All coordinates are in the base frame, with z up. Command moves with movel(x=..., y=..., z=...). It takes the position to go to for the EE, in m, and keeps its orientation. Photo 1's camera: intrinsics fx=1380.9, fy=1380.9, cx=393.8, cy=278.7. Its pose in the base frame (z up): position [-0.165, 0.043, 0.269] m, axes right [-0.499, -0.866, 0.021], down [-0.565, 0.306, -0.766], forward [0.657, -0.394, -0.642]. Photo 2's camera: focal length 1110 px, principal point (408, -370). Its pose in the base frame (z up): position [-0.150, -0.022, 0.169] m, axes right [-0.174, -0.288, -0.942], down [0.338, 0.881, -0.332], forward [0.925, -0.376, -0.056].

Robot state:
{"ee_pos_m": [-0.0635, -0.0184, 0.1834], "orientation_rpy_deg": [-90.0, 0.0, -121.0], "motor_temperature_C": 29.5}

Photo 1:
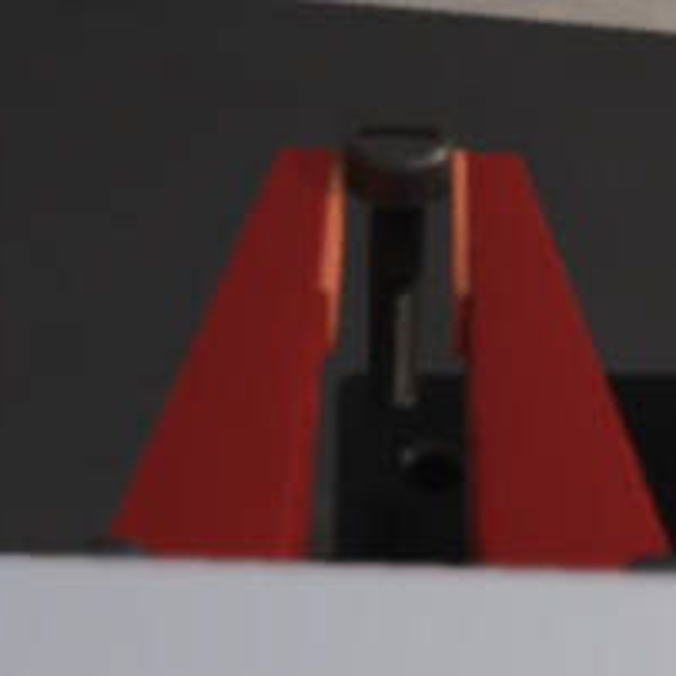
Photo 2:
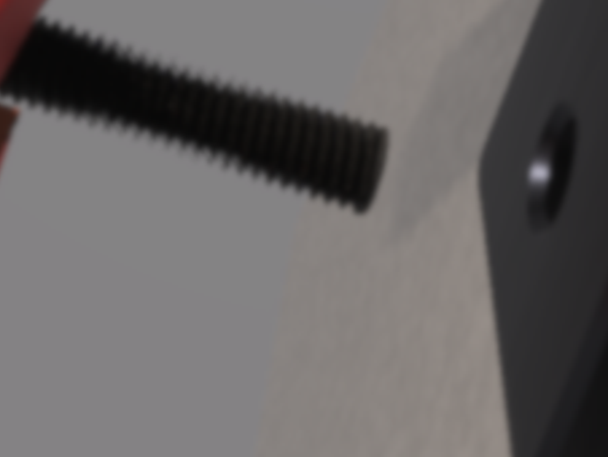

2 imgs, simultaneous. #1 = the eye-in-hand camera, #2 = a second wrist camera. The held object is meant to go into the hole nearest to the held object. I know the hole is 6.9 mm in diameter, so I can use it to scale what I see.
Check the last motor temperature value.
29.5 C
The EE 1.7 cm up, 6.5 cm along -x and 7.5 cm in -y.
movel(x=-0.1285, y=-0.0934, z=0.2004)
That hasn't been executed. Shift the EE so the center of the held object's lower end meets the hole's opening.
movel(x=-0.0678, y=-0.0222, z=0.1727)
